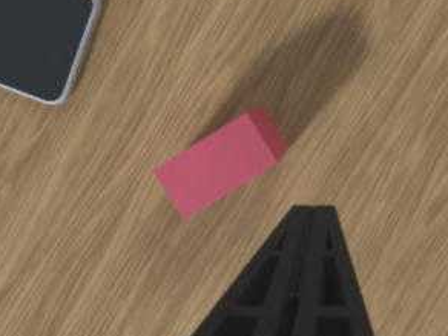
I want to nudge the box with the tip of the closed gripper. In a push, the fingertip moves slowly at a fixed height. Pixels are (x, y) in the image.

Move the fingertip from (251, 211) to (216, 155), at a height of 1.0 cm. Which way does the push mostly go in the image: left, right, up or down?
up

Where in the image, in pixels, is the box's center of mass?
(226, 158)

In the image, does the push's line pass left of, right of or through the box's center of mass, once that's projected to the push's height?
Left of it

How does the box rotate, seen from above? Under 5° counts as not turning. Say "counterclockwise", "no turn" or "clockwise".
clockwise
